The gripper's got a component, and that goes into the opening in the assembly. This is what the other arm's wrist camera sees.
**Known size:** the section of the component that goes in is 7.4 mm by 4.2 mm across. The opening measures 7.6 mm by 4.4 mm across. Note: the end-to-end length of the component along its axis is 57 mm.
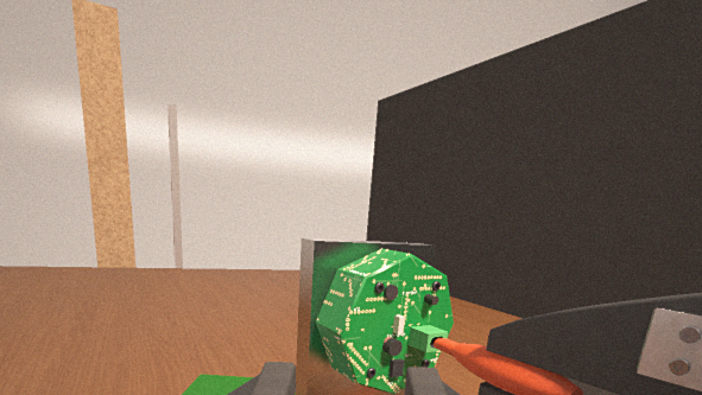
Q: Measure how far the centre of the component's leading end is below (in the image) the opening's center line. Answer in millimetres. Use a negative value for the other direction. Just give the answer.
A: 0.0

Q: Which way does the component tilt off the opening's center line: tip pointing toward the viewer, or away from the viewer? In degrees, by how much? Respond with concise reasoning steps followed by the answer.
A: Tip at (440, 343)
50 mm back along its center line: (554, 389)
If it were straight, that would be at (554, 389)
The difference has a component of 0.0 px away from the viewer
At about 1.59 px/mm, that's 0.0 / 1.59 = 0.0 mm
Its back end leans asin(0.0 / 50) = 0° that way
Answer: 0 degrees

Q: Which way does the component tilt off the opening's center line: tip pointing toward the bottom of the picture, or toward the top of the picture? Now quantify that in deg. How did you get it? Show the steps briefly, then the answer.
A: Tip at (440, 343)
50 mm back along its center line: (554, 389)
If it were straight, that would be at (554, 389)
The difference has a component of 0.1 px toward the bottom of the picture
At about 3.25 px/mm, that's 0.1 / 3.25 = 0.0 mm
Its back end leans asin(0.0 / 50) = 0° that way
Answer: 0 degrees

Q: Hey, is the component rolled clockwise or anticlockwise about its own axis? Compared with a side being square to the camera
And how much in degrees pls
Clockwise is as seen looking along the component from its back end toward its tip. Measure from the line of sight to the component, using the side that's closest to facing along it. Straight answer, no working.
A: anticlockwise, 21 degrees

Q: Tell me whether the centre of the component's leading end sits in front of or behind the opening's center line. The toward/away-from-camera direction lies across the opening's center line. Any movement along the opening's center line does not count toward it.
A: in front

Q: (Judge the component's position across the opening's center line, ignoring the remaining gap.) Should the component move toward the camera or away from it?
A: away
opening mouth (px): (437, 342)
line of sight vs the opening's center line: 48 degrees
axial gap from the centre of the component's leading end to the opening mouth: 6.9 mm
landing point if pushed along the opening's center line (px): (428, 338)
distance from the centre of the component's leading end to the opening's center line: 6.0 mm
